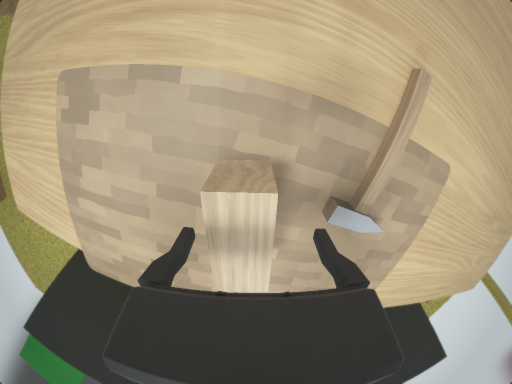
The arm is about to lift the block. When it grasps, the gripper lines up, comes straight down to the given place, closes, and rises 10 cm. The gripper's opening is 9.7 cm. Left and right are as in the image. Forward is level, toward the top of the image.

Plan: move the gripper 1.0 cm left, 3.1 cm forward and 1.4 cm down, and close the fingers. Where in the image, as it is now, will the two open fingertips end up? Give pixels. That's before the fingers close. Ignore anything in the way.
(182, 191) and (303, 193)

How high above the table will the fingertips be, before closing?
5.2 cm

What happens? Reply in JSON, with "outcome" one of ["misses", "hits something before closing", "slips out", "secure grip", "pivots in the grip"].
{"outcome": "secure grip"}

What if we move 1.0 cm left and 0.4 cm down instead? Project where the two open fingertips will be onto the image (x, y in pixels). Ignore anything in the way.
(185, 229) and (301, 231)

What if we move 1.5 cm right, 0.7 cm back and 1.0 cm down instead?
(215, 232) and (325, 232)
